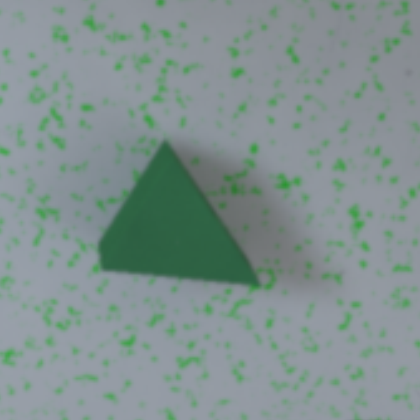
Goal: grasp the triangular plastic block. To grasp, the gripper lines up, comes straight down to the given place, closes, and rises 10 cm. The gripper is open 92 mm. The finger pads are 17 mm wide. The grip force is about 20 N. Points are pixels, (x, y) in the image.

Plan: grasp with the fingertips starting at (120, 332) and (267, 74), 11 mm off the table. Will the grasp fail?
No.
